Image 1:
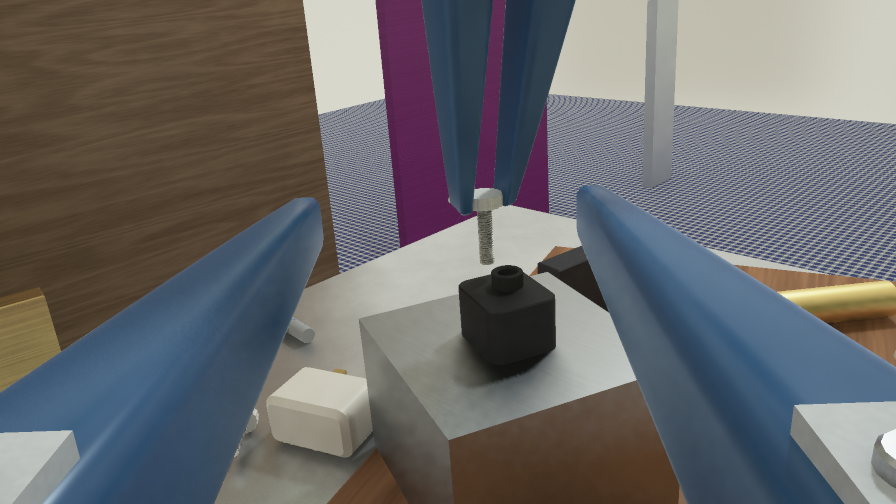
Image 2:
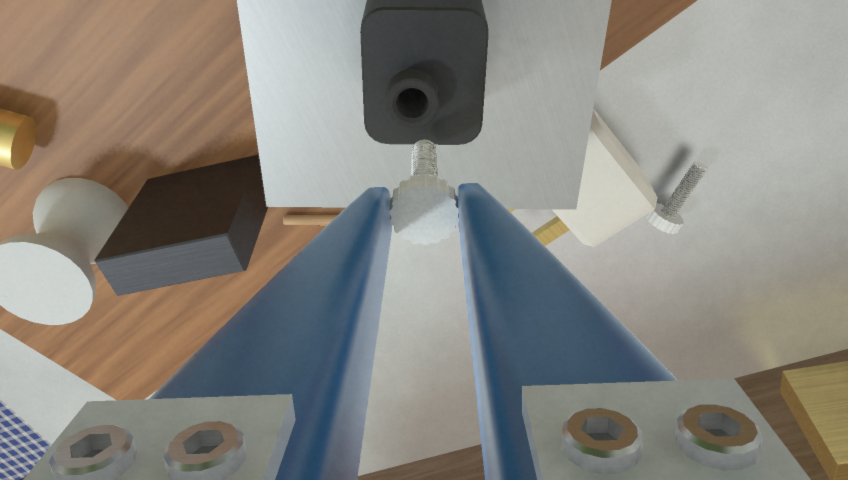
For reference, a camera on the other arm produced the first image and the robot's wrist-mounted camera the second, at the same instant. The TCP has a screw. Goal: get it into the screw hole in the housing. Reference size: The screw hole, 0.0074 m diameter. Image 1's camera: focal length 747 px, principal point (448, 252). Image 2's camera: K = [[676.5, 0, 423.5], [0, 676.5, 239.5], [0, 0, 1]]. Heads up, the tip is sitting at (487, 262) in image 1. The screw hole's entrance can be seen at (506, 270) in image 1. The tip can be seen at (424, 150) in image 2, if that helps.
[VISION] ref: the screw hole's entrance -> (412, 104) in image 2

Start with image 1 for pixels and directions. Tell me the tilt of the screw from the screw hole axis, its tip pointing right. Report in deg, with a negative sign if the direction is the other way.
0
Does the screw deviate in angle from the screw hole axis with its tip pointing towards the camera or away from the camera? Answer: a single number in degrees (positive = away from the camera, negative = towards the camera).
0
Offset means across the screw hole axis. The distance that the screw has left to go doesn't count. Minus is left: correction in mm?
8 mm
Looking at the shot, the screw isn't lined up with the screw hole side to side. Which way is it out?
Left
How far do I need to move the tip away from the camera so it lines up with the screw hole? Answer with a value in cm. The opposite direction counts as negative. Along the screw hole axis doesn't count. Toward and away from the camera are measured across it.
-0.9
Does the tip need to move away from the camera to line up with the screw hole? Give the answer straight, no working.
No
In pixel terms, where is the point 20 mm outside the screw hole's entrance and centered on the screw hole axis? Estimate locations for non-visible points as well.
(504, 222)
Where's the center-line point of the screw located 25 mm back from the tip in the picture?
(483, 202)
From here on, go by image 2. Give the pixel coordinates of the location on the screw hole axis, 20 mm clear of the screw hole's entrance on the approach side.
(411, 145)
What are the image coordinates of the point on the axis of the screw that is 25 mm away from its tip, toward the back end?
(424, 206)
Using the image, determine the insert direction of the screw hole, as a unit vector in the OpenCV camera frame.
[0.00, -0.58, 0.82]
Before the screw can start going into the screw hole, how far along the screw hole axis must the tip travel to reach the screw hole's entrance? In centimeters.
0.0 cm
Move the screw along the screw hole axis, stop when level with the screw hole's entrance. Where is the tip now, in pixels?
(424, 149)
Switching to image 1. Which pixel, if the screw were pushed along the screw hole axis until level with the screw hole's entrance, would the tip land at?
(487, 262)
